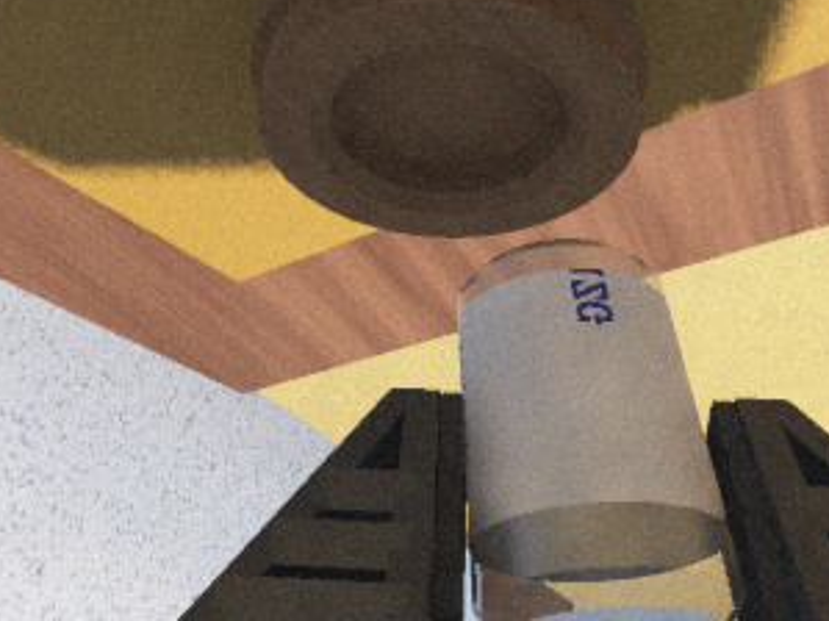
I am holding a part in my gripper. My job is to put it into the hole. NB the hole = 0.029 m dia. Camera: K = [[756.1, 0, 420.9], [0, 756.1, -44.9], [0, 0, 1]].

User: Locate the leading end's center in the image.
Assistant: [556, 284]
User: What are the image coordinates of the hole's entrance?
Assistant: [447, 138]
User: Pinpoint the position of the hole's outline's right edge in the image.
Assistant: [570, 134]
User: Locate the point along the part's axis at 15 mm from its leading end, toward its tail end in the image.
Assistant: [579, 428]
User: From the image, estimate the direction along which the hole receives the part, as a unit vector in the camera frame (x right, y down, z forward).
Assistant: [0.03, -0.64, 0.77]
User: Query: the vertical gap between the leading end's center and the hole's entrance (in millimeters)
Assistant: 12.2
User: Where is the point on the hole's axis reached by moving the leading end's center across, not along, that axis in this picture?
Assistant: [447, 232]
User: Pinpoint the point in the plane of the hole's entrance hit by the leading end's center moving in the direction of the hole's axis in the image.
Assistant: [546, 191]
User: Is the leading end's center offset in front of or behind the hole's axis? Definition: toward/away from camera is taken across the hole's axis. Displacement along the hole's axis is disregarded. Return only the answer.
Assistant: behind
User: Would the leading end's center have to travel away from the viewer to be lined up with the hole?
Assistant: no
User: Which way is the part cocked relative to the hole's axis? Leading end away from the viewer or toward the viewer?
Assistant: away
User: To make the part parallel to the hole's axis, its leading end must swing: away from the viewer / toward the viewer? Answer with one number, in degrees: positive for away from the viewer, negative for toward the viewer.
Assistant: -2
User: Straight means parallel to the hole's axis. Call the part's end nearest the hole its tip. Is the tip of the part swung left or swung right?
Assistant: It's swung left.
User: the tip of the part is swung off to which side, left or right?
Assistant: left
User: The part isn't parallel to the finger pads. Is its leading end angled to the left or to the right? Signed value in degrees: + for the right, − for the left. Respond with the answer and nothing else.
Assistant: -4
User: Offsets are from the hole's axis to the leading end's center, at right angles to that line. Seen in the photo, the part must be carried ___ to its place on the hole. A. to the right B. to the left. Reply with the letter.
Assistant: B
